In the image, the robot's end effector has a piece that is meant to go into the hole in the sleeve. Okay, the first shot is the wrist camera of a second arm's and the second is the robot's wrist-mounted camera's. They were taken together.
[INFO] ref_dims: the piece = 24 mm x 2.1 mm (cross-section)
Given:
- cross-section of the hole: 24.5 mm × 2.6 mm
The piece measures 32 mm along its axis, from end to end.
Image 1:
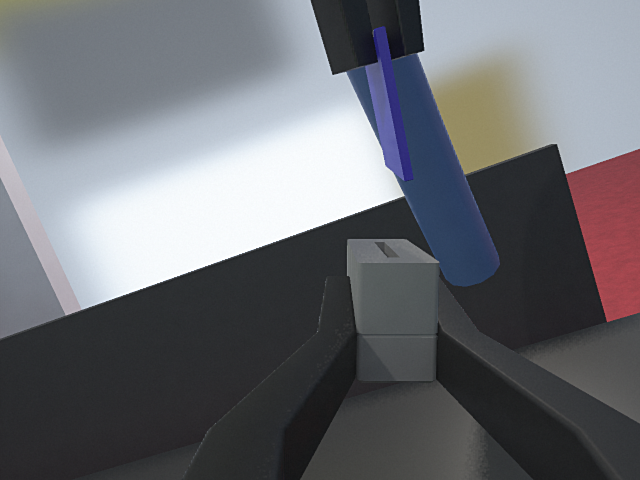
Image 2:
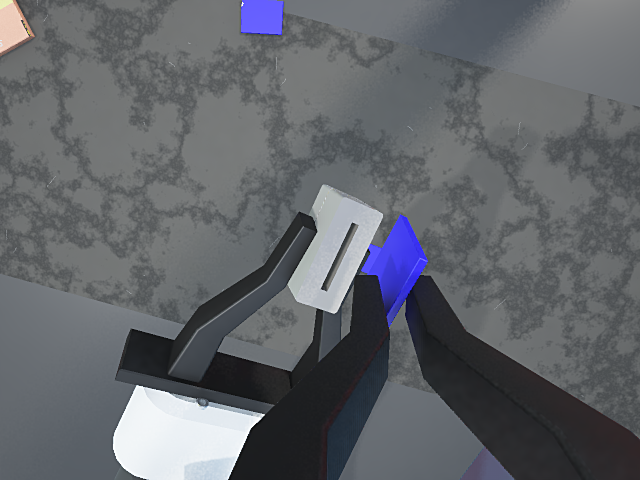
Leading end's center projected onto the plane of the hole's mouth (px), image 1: [397, 243]

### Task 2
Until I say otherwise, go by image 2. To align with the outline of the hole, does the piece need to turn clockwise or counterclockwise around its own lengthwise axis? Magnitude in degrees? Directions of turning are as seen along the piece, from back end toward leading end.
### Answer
Clockwise, 1 deg
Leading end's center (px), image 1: [398, 172]

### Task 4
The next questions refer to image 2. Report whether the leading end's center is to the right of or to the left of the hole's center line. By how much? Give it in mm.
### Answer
Right, 8.0 mm
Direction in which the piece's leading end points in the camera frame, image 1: [0.24, 0.93, 0.29]
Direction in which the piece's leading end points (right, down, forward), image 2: [0.03, -0.35, 0.94]
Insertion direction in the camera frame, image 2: [-0.27, -0.29, 0.92]
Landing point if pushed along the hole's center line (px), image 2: [363, 234]
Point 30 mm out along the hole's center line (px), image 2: [373, 293]

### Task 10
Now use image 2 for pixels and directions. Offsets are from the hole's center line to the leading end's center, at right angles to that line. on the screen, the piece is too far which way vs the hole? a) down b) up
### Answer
b

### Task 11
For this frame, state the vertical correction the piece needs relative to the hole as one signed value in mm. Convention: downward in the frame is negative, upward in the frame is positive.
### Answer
-7.2 mm
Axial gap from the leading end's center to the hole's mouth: 17.5 mm
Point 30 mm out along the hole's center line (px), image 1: [388, 114]
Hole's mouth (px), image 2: [339, 257]
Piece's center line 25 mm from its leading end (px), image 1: [377, 67]
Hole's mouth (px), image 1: [385, 248]

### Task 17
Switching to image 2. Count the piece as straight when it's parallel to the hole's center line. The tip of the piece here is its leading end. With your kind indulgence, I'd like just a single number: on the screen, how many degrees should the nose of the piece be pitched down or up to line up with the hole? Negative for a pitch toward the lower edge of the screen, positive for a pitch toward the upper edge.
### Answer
-3°

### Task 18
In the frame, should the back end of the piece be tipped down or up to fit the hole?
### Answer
up

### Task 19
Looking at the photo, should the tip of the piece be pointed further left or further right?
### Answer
It should be pointed further left.

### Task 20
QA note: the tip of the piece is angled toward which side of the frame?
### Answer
Right
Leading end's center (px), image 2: [384, 251]

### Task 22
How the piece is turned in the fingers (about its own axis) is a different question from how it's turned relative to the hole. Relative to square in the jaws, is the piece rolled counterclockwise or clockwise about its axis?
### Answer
Clockwise
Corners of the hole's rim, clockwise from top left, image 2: [352, 222], [358, 225], [327, 291], [320, 289]
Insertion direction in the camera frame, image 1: [0.00, 0.99, 0.12]

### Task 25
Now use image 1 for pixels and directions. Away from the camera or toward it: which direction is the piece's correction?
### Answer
Toward the camera.

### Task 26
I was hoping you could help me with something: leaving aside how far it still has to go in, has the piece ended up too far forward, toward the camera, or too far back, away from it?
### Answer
back
